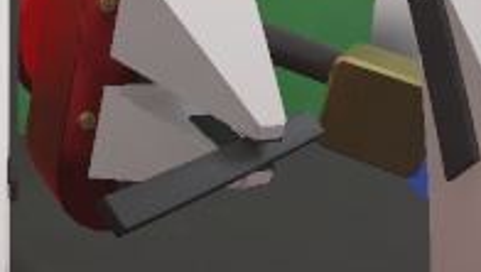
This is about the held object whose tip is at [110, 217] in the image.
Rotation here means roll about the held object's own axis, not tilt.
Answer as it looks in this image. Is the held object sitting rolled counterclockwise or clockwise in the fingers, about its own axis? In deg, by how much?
clockwise, 29.5°
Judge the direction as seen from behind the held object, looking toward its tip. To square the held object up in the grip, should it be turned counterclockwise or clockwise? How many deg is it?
clockwise, 29.5°
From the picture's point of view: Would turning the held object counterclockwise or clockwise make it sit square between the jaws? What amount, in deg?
counterclockwise, 29.5°
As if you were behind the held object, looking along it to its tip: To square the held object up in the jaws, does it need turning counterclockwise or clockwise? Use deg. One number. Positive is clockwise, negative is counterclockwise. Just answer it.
+29.5
